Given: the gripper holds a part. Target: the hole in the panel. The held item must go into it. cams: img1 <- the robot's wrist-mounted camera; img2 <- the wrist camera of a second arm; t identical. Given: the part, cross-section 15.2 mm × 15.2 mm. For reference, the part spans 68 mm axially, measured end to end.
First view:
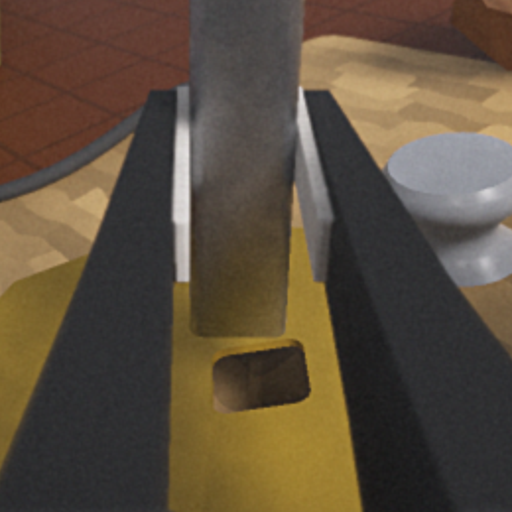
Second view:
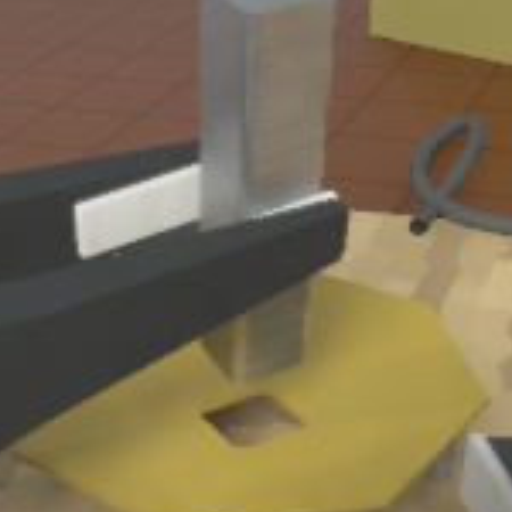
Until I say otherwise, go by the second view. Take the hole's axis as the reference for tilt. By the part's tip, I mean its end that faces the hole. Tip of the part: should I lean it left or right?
Right.
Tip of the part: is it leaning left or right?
Left.
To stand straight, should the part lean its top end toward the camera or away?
away
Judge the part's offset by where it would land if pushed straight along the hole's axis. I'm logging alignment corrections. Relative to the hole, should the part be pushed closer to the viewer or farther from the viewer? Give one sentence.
It should be pushed closer to the viewer.
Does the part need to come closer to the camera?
Yes.
